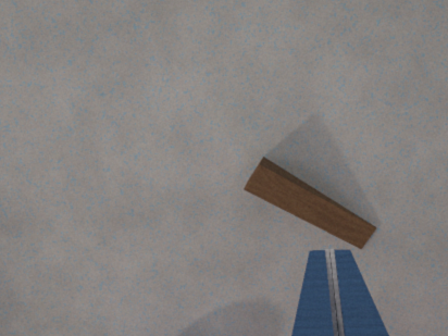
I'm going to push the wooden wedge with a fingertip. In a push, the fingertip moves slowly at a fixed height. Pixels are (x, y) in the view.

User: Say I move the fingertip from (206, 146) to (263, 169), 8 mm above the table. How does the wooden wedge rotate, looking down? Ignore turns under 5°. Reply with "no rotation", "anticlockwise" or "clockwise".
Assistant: no rotation
